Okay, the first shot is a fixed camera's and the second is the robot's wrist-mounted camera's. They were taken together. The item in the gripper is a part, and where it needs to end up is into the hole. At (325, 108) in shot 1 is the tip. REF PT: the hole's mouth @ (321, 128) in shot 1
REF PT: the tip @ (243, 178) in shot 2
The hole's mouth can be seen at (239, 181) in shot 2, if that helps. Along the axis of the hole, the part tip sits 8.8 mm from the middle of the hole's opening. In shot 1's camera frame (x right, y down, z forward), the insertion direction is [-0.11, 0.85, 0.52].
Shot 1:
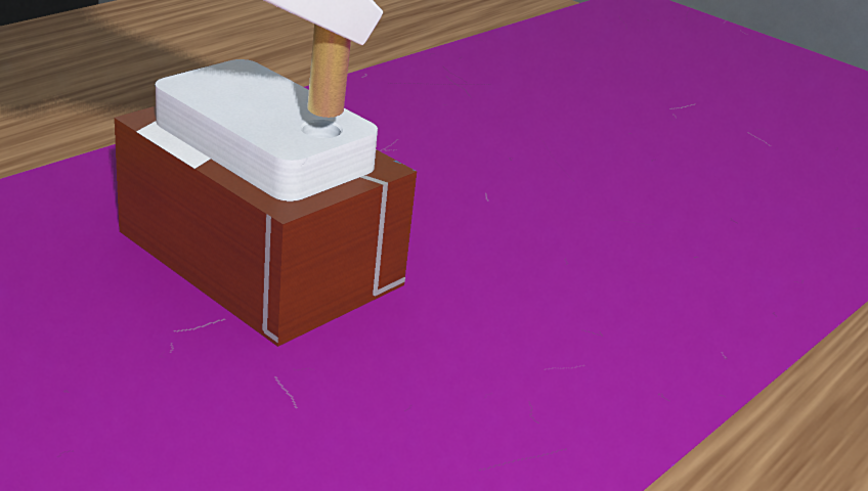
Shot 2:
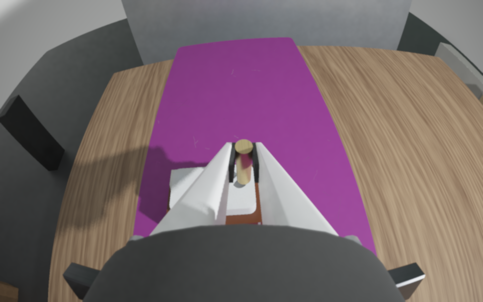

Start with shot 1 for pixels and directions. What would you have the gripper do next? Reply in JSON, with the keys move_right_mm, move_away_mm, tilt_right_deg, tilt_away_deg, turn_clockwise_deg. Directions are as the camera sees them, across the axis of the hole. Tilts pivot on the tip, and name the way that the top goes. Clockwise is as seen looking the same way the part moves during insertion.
{"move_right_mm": -0.8, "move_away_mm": 4.6, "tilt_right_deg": -2, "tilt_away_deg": 3, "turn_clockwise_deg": 0}
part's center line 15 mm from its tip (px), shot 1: (330, 61)
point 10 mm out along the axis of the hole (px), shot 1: (323, 98)
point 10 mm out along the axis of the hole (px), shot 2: (238, 174)
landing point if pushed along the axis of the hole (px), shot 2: (244, 183)
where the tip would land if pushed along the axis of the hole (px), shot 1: (324, 135)
